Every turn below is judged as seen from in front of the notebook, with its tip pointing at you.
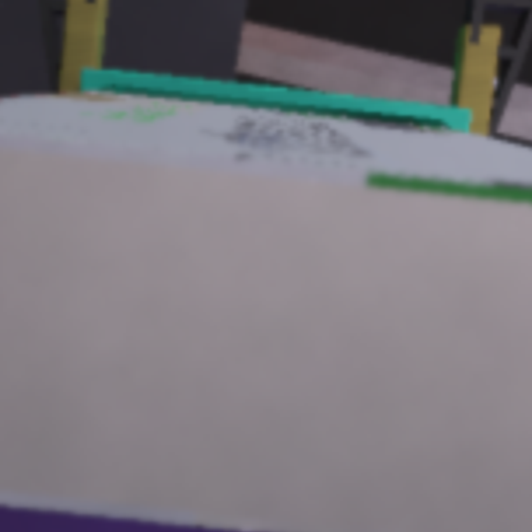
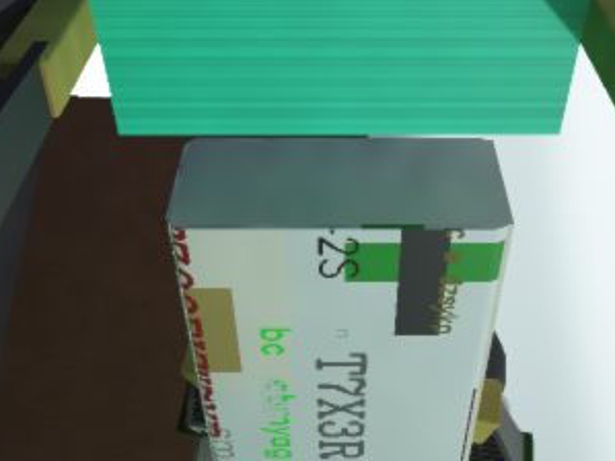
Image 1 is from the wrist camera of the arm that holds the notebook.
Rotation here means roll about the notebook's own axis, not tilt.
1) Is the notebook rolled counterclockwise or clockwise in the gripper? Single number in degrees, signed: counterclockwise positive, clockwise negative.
9

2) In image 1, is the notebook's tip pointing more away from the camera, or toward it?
Away
